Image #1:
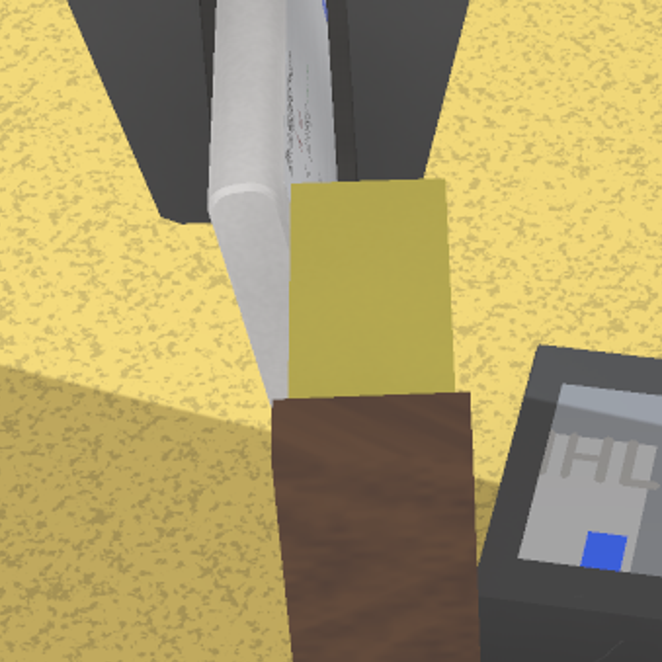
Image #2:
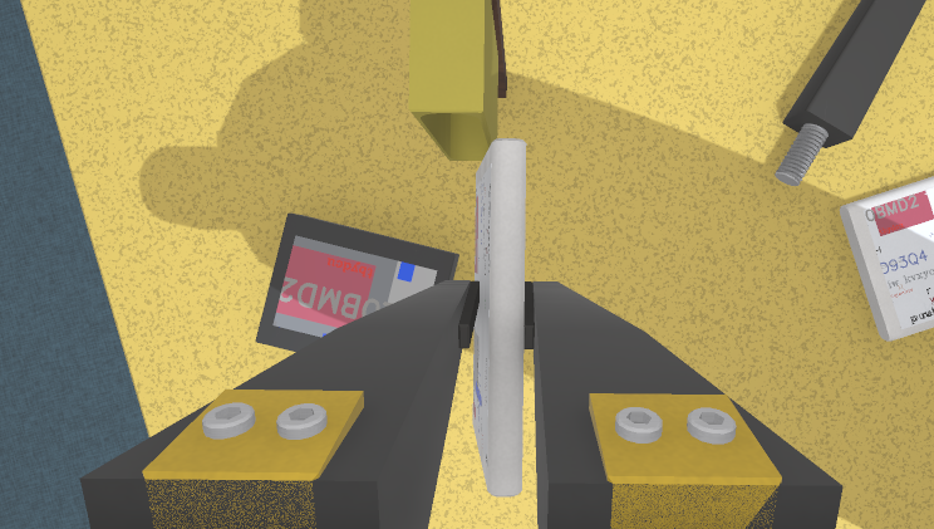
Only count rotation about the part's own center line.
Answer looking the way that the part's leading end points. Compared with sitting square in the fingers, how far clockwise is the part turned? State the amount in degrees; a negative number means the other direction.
+9
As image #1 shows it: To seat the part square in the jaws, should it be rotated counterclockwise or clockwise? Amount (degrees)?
9° clockwise
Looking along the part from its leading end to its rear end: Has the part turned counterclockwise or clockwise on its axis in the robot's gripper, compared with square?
Counterclockwise
